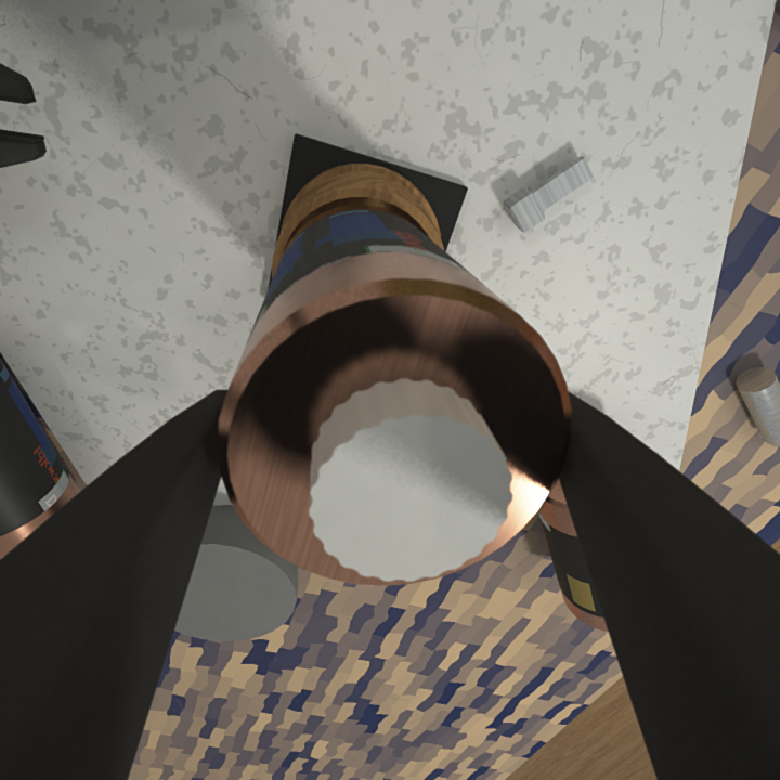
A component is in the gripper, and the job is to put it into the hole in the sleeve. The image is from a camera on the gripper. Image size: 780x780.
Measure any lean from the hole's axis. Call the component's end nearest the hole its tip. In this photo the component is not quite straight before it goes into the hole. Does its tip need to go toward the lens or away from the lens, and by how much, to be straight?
Toward the lens, 7°
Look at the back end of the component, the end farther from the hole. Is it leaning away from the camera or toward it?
Toward it
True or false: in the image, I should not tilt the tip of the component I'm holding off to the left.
True
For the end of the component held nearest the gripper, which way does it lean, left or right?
right
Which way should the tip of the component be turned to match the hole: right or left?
Right
